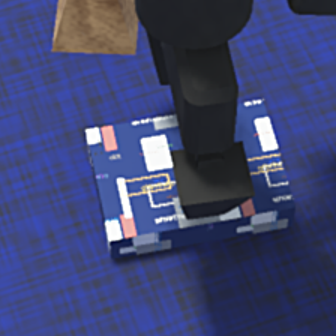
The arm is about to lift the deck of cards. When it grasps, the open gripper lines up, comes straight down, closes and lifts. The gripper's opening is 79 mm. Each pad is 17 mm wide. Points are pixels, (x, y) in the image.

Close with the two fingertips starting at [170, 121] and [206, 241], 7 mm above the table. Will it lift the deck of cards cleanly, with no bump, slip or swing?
Yes
